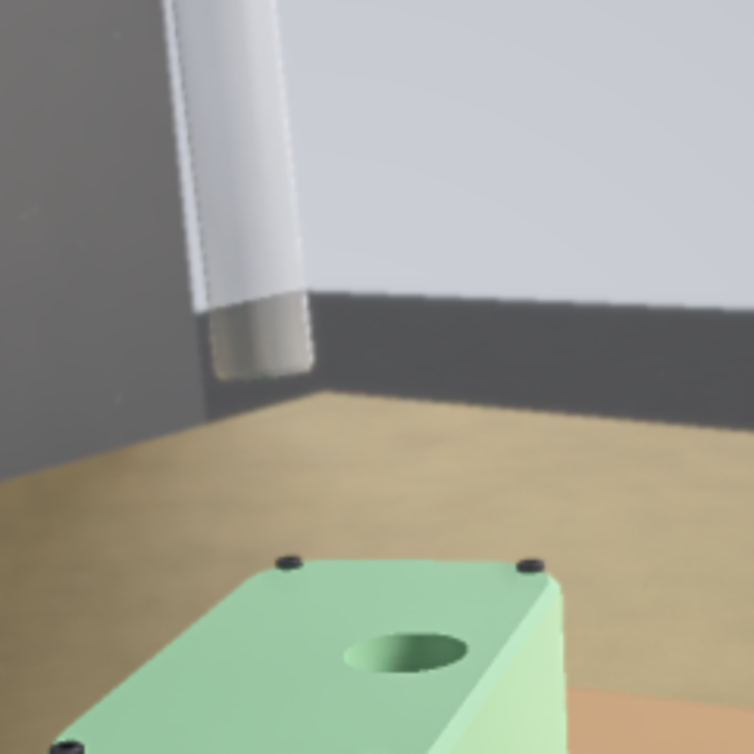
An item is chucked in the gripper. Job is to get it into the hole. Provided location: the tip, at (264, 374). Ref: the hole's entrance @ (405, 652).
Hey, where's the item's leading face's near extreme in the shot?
(263, 377)

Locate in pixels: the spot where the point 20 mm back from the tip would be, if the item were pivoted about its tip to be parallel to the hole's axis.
(250, 208)

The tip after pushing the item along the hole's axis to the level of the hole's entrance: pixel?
(289, 656)

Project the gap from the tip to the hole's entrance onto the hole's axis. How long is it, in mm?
37 mm

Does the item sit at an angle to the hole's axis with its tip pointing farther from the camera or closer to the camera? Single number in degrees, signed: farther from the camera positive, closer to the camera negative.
-5.4

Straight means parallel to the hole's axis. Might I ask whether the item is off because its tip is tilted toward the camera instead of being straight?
Yes

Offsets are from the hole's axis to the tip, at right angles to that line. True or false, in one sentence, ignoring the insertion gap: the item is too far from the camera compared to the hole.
True, it is too far from the camera.

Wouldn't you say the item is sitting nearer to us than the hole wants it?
No

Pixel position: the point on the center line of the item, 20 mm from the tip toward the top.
(246, 208)

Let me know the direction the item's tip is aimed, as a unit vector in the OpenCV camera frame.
[0.11, 0.97, 0.23]

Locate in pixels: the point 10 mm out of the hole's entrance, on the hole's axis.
(400, 577)

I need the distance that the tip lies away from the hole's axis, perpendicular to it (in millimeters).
15
